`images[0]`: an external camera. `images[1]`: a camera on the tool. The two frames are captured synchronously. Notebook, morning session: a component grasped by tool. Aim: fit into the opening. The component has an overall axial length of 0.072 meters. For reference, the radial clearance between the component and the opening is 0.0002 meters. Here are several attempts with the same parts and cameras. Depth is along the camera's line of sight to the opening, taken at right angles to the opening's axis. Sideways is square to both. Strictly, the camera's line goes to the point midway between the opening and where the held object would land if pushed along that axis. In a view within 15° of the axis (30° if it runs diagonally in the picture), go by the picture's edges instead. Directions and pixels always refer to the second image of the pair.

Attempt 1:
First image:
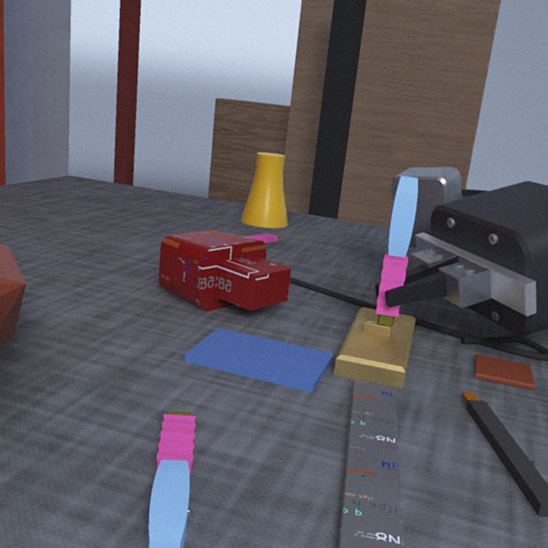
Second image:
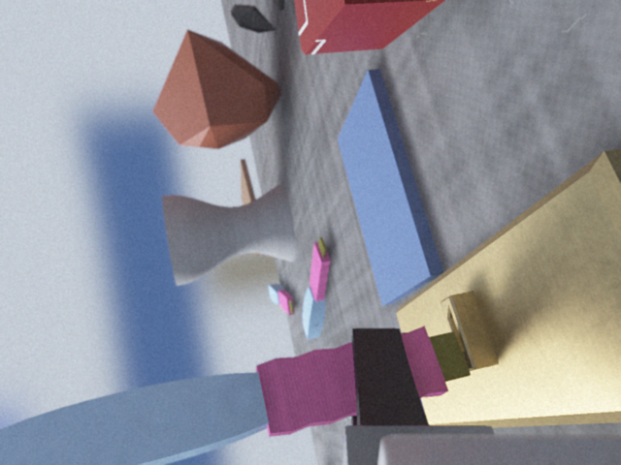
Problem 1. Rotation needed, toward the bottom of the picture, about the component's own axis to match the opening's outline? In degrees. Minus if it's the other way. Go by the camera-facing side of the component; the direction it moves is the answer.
7.2

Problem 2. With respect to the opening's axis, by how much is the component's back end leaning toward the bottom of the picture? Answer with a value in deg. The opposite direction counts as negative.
0.0

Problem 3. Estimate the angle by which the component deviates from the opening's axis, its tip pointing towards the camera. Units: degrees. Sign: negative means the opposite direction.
0.0

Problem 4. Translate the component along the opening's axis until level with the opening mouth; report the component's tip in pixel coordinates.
[462, 353]

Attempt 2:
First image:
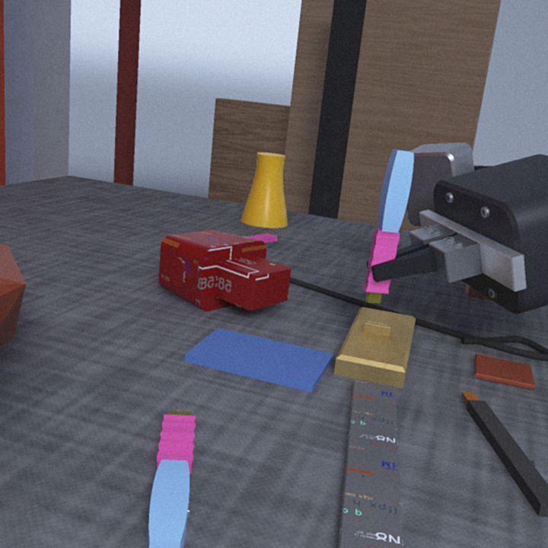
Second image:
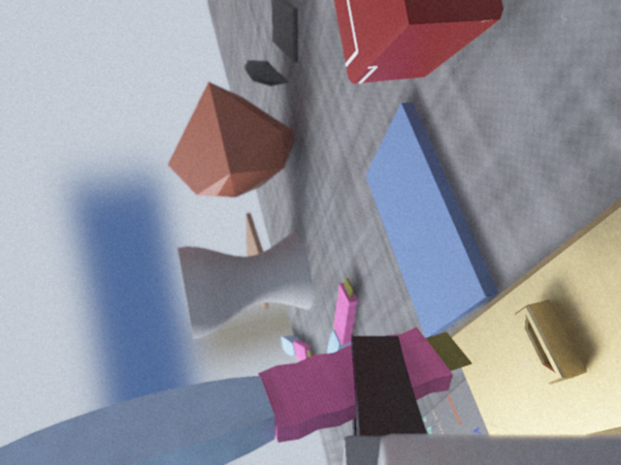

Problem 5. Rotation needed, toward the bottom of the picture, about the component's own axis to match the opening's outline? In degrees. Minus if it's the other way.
26.2

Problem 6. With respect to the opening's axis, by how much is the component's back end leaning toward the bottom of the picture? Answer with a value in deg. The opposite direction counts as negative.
1.7

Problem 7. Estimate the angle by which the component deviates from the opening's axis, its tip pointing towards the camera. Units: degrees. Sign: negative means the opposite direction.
-2.1

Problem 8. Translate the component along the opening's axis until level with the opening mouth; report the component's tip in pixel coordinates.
[514, 334]

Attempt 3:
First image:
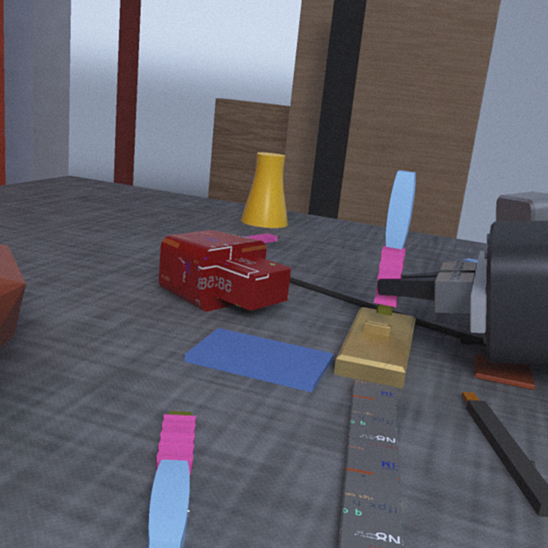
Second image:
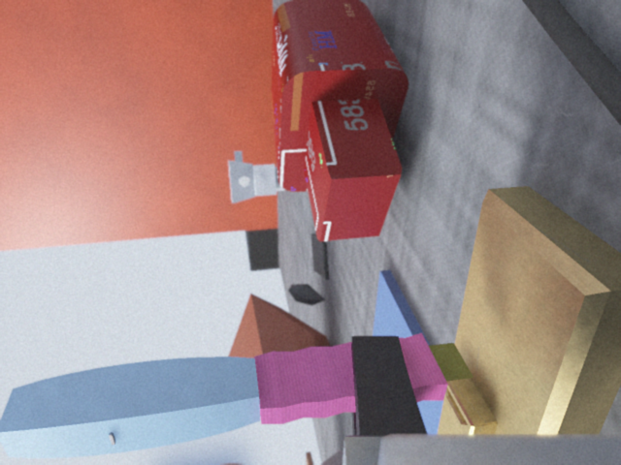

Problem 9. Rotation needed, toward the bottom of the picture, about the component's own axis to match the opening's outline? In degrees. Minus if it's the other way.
-4.1

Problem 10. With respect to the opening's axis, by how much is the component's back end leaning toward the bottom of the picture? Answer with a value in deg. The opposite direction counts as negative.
0.0

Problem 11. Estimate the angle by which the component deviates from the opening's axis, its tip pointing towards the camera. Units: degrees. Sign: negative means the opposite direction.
0.0

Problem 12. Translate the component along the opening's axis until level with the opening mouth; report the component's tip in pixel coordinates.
[468, 360]

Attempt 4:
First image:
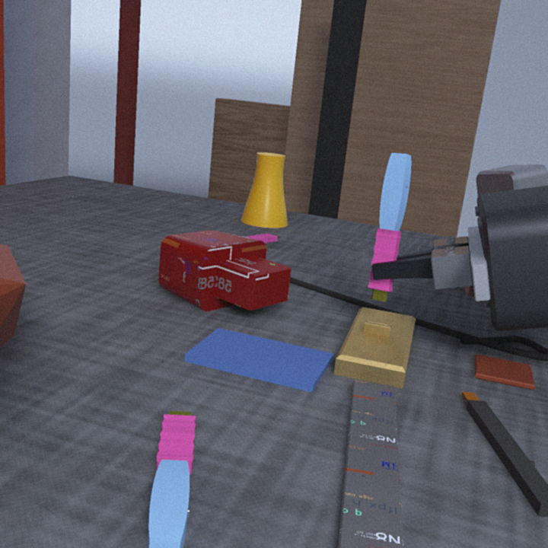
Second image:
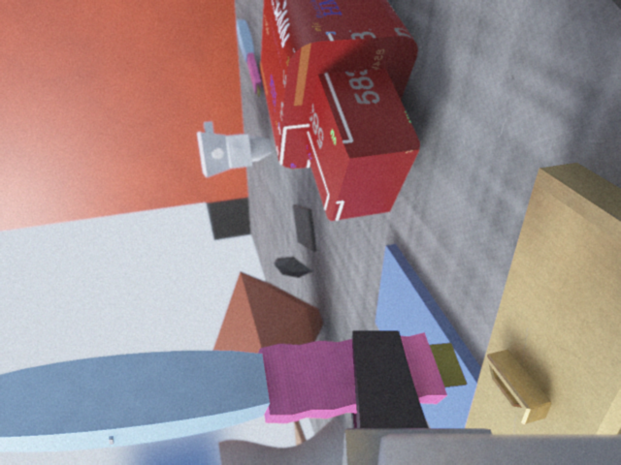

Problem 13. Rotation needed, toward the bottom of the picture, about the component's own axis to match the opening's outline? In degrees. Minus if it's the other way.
-19.9

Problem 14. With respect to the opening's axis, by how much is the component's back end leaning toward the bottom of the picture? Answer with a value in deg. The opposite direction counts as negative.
-5.9

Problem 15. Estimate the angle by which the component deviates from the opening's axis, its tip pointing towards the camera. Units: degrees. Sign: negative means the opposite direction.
-7.6

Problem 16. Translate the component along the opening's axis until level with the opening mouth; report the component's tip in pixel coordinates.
[505, 353]

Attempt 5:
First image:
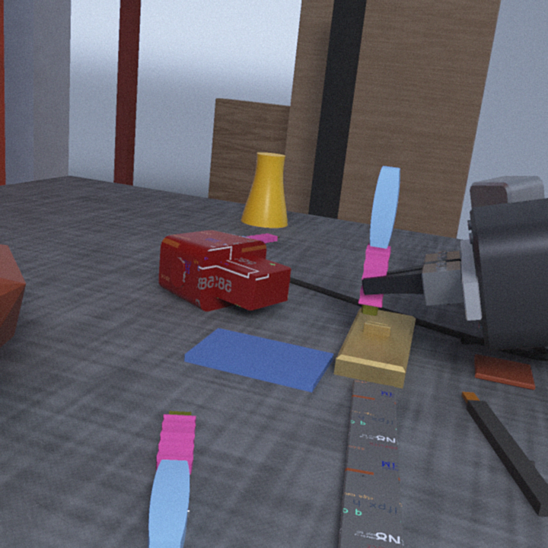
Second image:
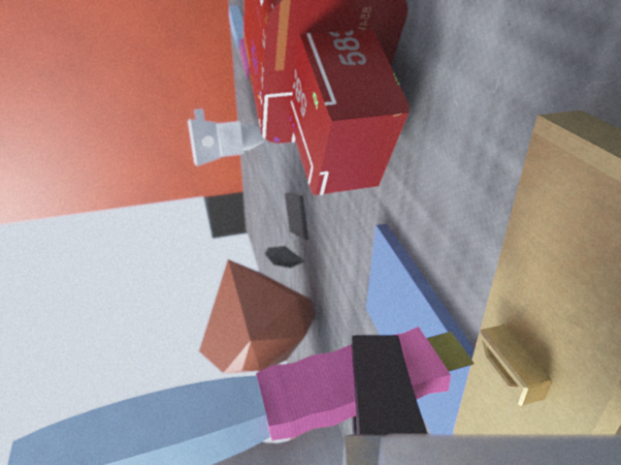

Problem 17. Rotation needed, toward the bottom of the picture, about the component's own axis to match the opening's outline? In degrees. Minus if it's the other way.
0.0

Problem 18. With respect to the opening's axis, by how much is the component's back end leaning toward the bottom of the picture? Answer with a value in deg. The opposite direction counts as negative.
2.3

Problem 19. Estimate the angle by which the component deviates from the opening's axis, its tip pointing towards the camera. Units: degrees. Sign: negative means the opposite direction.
3.0

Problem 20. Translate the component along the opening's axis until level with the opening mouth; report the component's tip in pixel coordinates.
[481, 344]

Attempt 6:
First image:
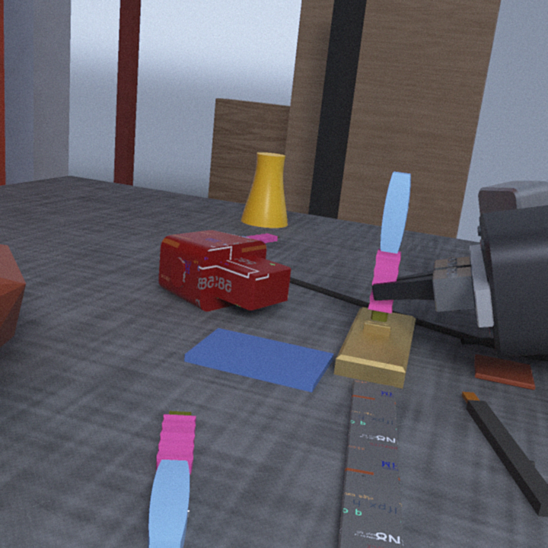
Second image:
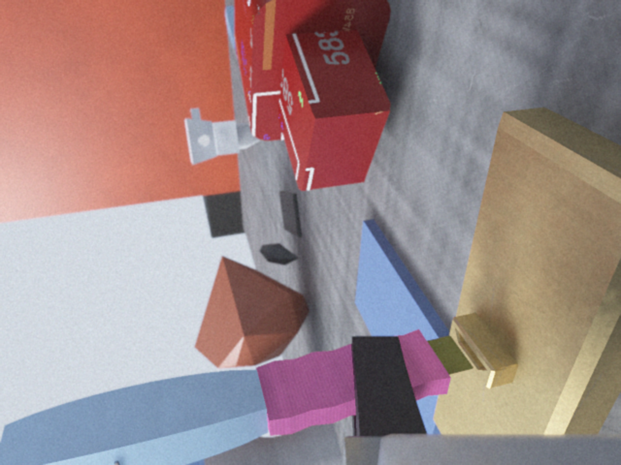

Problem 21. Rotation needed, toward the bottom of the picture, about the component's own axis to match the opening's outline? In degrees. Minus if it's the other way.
0.0

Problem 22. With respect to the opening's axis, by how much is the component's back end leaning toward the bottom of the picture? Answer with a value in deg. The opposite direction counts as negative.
0.0

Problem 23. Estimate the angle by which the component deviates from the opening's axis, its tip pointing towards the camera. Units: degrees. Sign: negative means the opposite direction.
0.0

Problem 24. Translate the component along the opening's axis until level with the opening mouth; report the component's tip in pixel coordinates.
[468, 351]
